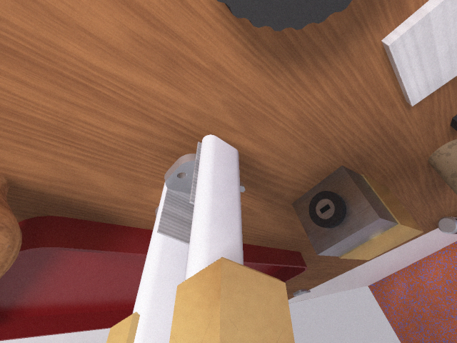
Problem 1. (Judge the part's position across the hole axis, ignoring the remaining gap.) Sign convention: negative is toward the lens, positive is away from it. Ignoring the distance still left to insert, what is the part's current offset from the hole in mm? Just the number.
10
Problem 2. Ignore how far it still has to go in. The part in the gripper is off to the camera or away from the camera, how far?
Away from the camera, 10 mm.
